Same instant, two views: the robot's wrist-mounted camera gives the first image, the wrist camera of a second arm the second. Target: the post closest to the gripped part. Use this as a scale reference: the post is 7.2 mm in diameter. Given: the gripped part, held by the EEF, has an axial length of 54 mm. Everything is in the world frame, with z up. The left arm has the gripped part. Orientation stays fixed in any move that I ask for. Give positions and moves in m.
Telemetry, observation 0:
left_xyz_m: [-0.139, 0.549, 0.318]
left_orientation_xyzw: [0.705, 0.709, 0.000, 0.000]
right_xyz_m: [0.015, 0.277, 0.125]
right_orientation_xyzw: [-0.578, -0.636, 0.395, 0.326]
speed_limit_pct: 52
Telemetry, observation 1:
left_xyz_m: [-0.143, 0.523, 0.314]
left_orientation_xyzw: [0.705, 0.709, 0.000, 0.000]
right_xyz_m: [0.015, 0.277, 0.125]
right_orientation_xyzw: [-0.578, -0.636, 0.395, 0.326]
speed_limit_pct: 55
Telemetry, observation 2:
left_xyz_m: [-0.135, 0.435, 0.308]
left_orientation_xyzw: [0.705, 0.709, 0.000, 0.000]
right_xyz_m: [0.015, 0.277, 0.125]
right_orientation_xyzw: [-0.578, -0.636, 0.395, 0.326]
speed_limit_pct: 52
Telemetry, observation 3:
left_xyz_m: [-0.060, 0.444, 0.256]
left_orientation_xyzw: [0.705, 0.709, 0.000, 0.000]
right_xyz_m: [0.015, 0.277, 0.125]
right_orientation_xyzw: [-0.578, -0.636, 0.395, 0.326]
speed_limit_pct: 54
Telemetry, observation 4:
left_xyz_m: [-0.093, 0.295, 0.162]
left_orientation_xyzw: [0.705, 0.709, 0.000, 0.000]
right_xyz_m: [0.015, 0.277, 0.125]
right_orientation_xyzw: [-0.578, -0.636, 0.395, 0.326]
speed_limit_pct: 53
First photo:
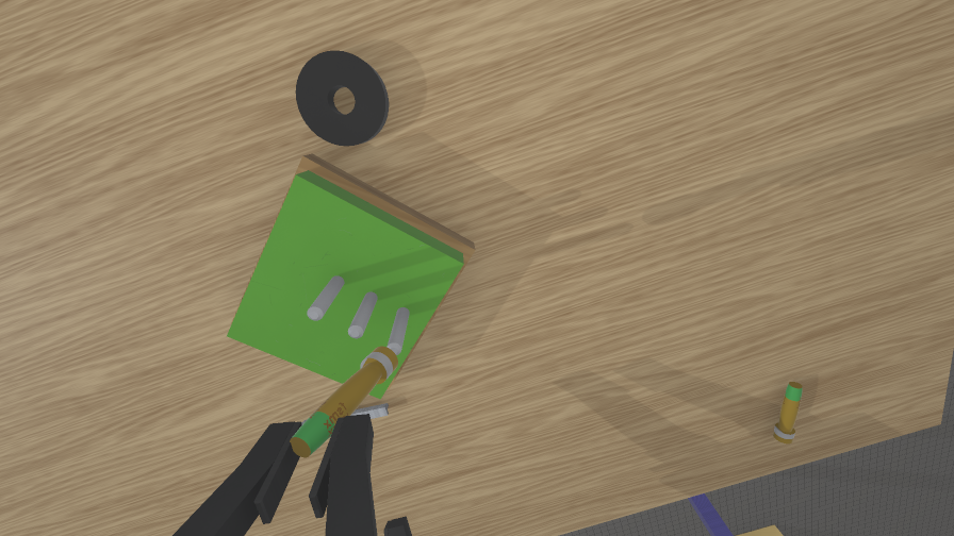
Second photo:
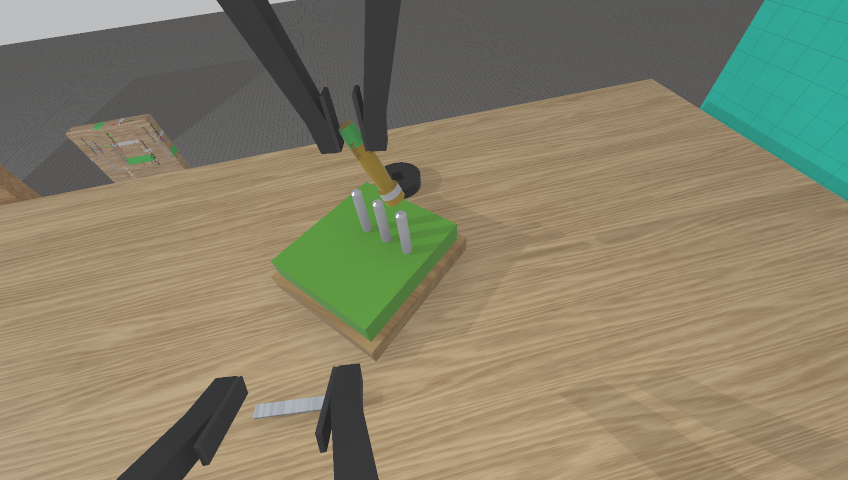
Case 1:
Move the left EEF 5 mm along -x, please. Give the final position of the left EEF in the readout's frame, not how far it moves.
[-0.098, 0.295, 0.162]
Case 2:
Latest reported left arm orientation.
[0.705, 0.709, 0.000, 0.000]
